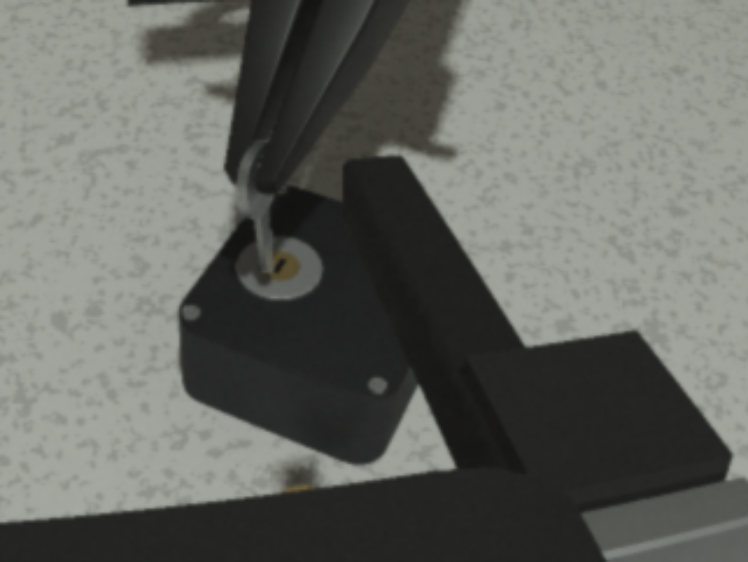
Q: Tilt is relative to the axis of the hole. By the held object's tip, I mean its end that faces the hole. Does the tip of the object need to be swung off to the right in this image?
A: No.
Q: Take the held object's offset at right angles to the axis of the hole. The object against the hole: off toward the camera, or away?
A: toward the camera
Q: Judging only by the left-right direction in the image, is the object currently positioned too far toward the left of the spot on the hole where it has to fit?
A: Yes
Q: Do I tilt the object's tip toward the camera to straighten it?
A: No.
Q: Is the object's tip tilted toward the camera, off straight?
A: Yes.
